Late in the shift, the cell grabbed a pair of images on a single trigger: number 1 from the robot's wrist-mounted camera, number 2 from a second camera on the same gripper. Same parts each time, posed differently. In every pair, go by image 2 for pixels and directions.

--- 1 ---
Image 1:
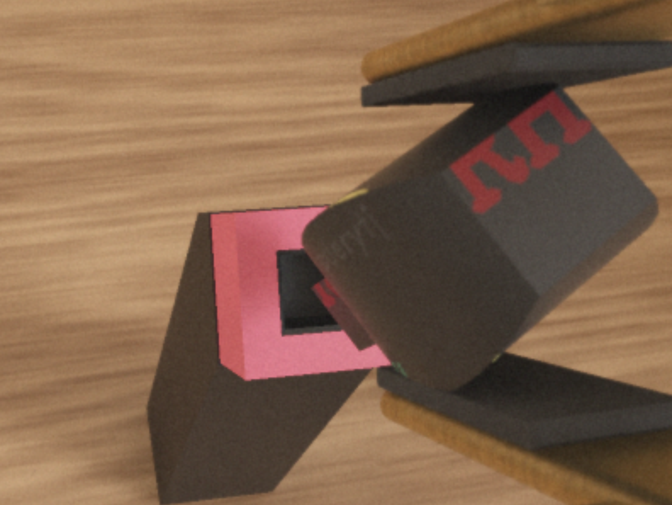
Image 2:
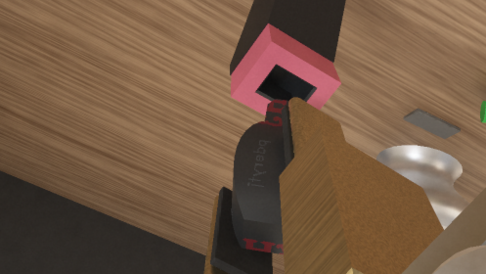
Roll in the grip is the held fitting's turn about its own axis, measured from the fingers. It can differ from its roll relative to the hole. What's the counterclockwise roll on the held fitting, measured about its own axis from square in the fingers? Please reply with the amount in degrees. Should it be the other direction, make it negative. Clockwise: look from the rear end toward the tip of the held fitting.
29
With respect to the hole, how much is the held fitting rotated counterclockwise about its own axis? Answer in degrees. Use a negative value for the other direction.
30
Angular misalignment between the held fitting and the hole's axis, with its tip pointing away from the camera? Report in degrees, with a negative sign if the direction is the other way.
-12
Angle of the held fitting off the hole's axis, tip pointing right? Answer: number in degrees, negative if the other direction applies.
13
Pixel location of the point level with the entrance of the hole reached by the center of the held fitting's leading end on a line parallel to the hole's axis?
(287, 90)
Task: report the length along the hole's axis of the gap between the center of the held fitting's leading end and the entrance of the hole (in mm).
12.0 mm

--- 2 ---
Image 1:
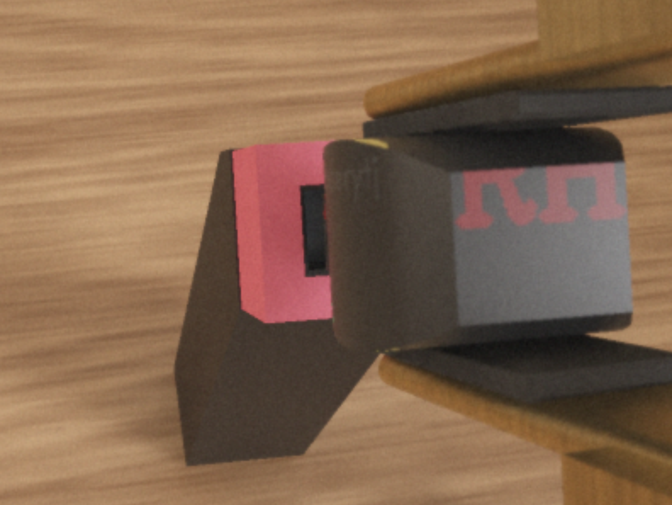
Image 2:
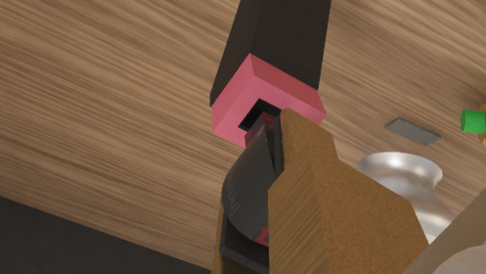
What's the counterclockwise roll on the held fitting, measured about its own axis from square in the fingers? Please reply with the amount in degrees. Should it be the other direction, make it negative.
0
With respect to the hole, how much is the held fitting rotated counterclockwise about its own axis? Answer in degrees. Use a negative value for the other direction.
0
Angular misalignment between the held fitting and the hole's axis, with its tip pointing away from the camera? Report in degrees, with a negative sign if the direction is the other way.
0
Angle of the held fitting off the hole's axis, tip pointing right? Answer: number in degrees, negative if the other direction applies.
0
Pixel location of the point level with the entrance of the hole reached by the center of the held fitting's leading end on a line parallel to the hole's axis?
(270, 123)
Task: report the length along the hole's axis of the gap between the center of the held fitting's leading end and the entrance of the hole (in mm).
1.4 mm
